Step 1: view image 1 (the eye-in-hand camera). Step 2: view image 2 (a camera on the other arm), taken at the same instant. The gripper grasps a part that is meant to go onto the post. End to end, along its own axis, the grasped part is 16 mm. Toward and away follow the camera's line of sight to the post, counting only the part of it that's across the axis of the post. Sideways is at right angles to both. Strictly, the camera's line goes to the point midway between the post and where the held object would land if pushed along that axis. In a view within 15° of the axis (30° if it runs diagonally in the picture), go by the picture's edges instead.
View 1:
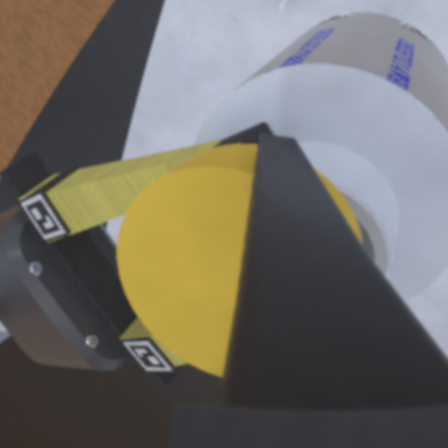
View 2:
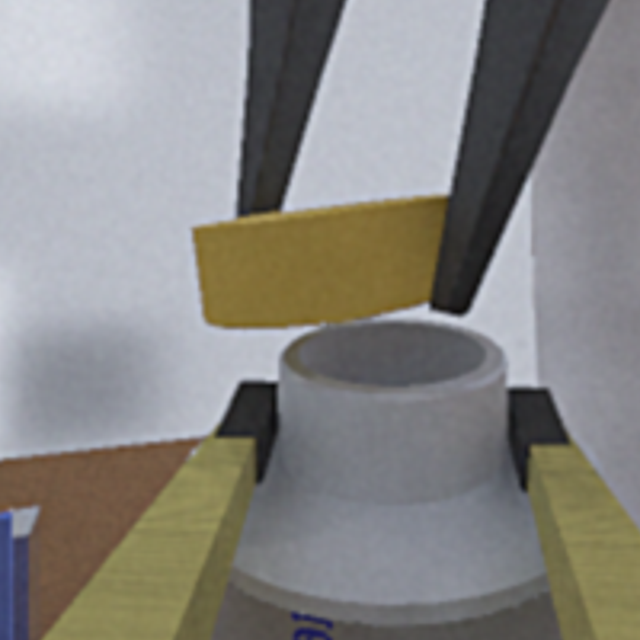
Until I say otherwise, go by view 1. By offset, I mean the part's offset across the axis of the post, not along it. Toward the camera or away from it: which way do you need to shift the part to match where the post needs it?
Away
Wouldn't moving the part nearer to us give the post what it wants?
No
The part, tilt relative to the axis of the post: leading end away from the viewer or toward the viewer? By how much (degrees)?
Away, 9.2°
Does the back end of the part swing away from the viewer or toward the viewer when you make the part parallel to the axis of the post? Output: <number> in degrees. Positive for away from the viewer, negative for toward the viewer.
+9.2
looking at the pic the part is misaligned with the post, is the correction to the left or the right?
to the right
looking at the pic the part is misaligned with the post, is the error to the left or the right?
to the left
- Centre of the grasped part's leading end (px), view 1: (253, 249)
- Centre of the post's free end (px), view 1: (300, 254)
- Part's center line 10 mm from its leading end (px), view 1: (237, 270)
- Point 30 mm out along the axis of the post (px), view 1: (258, 345)
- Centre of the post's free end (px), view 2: (392, 350)
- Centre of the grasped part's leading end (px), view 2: (335, 299)
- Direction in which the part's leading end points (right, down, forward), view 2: [0.13, 0.99, 0.01]
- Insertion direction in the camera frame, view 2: [0.00, 0.99, 0.12]
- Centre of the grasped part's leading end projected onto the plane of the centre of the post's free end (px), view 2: (336, 355)
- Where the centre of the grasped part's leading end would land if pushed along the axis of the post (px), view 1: (268, 223)
